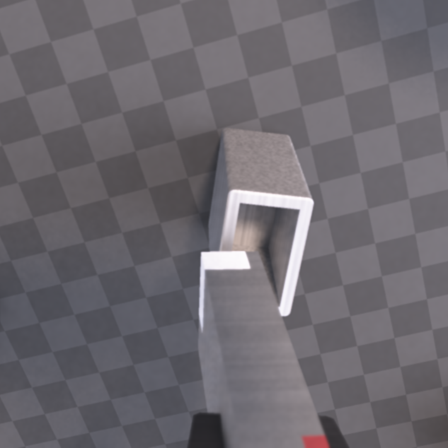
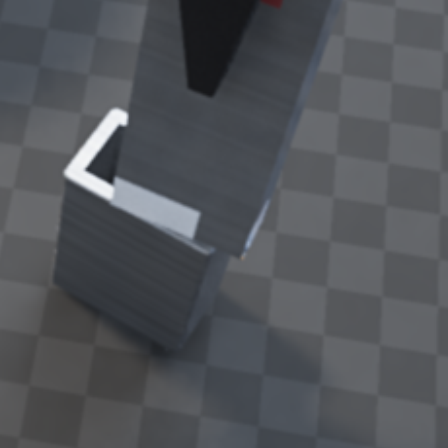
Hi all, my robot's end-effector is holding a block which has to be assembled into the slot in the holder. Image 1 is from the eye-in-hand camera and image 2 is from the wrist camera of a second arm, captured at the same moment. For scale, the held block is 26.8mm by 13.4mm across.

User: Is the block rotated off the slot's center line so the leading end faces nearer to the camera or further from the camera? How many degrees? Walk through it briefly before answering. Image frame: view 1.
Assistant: If it were straight, the block would be seen about 34° from end-on
It's seen about 34° from end-on
Its tail end leans 34 - 34 = 0°
Final answer: 0°

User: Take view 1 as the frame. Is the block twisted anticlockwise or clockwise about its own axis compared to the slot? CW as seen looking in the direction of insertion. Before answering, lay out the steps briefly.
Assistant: Across its leading end, its midline runs from [201, 300] to [252, 299]
Matched to the slot, that would run from [201, 298] to [252, 301]
So it's rolled about 5° anticlockwise
Final answer: Anticlockwise

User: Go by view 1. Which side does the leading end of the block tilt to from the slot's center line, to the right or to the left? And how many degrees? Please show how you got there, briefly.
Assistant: Leading end at [227, 299]
30 mm back along its center line: [246, 381]
If it were straight, that would be at [233, 385]
The difference has a component of 13.8 px to the right
At about 5.0 px/mm, that's 13.8 / 5.0 = 2.8 mm
Its tail end leans asin(2.8 / 30) = 5° that way, so its leading end points to the left
Final answer: Left, 5°

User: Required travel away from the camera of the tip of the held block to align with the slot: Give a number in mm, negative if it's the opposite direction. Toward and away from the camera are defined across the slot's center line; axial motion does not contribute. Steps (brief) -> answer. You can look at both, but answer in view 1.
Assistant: View 1: leading end at [227, 299], slot at [260, 256]
View 2: leading end at [188, 208], slot at [160, 178]
Let g be the gap along the axis, d the offset away from view 1's camera, and s the offset to the right in view 1
s ≈ -9.3 mm
In view 1 it looks 9.0 mm out along the axis: 0.51 g + 0.86 d + 0.05 s = 9.0
In view 2 it looks -4.4 mm out along the axis: 0.58 g - 0.06 d + 0.82 s = -4.4
Solving: g = 6.3 mm, d = 7.3 mm
Final answer: -7.3

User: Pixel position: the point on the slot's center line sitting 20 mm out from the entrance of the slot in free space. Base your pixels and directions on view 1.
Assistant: [268, 303]

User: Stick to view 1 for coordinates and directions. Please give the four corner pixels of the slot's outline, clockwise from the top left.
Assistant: [239, 202], [300, 209], [280, 307], [223, 301]

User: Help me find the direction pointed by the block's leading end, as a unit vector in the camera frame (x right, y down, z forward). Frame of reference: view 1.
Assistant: [-0.07, -0.38, 0.92]

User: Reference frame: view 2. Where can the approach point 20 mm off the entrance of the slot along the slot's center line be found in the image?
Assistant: [175, 117]

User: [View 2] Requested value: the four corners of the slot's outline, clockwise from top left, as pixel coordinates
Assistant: [118, 122], [239, 186], [204, 237], [82, 170]

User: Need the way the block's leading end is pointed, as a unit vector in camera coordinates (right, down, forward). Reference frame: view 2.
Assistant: [-0.03, 0.55, 0.83]

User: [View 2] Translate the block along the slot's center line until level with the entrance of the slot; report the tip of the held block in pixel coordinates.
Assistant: [183, 226]

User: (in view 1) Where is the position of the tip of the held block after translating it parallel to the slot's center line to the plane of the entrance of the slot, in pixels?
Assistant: [225, 285]

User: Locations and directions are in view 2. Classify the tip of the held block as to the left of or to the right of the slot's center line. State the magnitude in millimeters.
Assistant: Right, 6.7 mm

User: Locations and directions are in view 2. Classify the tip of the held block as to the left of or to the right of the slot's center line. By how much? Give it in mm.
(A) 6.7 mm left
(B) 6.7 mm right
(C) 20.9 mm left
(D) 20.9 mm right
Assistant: B
